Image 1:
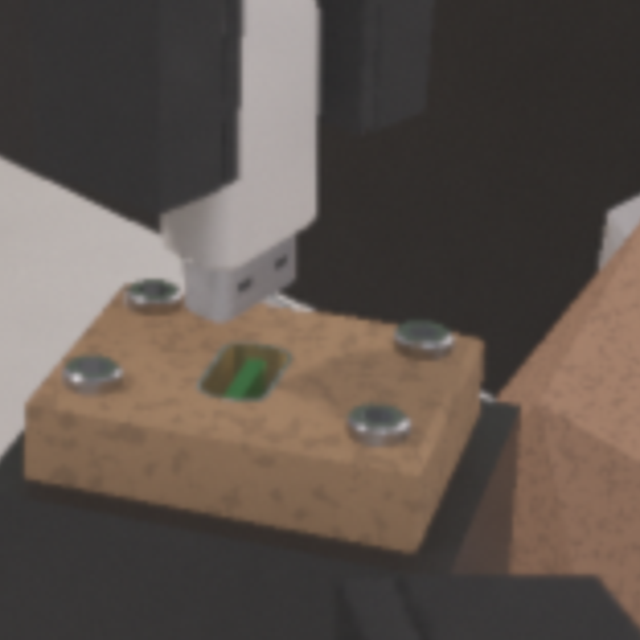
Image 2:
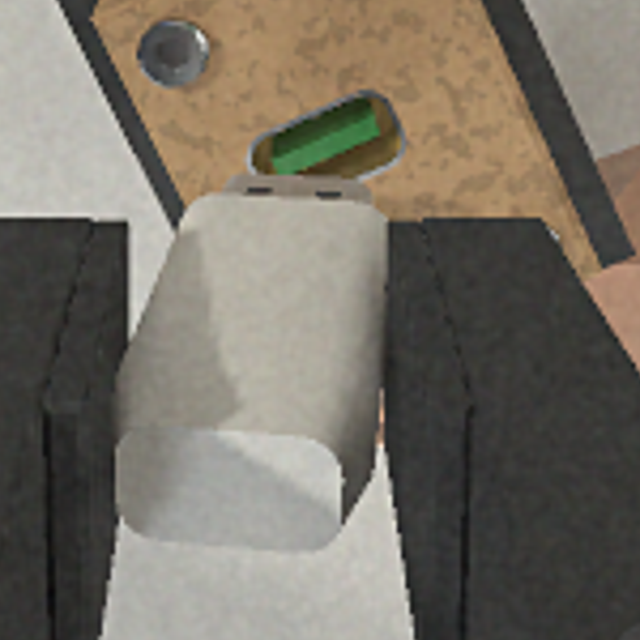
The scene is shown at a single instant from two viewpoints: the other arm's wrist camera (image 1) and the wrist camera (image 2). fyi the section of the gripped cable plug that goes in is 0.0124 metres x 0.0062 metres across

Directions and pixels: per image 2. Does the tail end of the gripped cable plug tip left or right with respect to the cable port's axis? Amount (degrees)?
left, 8°
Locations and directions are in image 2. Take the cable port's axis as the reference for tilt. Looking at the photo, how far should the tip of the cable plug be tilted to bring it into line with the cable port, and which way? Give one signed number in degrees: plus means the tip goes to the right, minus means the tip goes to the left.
-8°
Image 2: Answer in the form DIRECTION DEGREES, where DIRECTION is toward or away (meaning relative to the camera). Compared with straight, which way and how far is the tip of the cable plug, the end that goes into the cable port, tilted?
toward 3
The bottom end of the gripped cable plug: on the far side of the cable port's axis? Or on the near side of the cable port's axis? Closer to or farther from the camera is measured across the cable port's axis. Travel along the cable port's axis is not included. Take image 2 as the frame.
far side
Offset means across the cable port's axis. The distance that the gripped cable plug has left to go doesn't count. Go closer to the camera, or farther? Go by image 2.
Closer.
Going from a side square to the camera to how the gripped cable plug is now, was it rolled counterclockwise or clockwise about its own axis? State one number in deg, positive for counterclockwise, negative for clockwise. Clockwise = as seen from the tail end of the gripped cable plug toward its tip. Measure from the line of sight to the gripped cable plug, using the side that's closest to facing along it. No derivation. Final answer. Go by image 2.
13
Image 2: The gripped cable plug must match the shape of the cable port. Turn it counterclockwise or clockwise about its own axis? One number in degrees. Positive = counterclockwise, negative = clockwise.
25
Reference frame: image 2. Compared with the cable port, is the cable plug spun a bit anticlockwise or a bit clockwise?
clockwise
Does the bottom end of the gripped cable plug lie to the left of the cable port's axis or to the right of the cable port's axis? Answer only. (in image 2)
left
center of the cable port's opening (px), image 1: (244, 371)
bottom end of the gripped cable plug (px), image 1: (239, 291)
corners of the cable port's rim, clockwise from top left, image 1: (231, 341), (292, 351), (259, 403), (195, 392)
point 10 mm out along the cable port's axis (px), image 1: (247, 284)
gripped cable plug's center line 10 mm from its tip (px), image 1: (239, 207)
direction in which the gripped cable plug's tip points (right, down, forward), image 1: [0.06, 0.89, 0.46]
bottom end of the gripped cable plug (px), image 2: (298, 209)
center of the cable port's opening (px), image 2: (326, 150)
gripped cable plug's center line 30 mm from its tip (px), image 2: (244, 421)
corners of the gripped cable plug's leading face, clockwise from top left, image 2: (223, 170), (374, 178), (373, 248), (223, 239)
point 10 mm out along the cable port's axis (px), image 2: (332, 191)
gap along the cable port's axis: 10.5 mm
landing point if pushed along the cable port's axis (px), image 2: (294, 165)
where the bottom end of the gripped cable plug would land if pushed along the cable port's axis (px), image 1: (236, 384)
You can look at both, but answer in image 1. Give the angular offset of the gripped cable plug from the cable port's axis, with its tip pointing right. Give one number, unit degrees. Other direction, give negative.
2
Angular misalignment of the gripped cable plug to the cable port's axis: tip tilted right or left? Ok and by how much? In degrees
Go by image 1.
right, 2°
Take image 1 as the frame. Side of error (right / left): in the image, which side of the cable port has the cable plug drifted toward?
Left
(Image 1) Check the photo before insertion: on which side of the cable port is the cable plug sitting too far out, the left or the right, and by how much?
The left, 0.8 mm
